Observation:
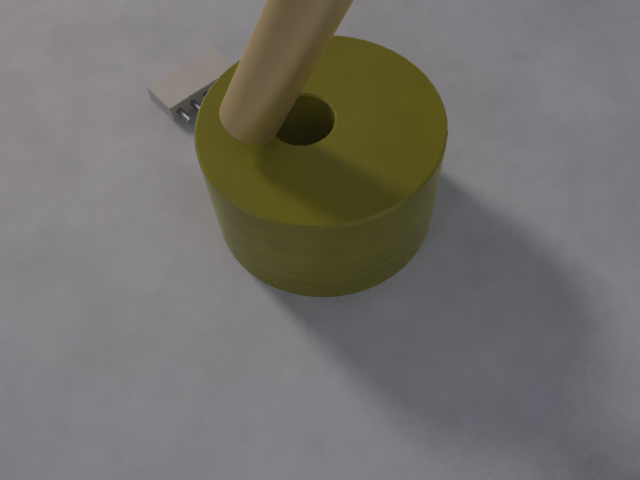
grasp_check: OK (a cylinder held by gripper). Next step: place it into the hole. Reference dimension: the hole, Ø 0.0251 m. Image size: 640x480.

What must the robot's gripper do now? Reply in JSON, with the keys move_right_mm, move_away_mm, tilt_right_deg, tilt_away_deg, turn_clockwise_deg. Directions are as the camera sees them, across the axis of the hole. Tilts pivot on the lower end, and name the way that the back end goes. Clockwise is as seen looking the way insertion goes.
{"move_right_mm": 20.4, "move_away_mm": 3.9, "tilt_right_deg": -25, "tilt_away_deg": 5, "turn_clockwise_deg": 0}
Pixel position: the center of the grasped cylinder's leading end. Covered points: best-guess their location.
x=247, y=122
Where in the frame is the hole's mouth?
x=302, y=118
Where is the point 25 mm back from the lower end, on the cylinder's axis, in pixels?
x=270, y=77
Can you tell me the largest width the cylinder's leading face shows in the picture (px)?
51
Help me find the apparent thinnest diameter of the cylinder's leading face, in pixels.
37
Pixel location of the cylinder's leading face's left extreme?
x=223, y=118
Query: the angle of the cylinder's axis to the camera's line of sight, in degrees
43
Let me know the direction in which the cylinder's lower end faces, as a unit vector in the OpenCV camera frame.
[-0.40, 0.46, 0.79]
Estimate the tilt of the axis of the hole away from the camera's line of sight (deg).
42
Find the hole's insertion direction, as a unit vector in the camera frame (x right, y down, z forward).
[0.04, 0.52, 0.86]
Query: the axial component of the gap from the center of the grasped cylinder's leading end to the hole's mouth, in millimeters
6.4
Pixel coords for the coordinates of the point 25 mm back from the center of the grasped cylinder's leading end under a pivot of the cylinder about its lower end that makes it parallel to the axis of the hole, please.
x=237, y=71
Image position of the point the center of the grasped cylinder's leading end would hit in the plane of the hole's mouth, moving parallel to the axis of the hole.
x=249, y=133
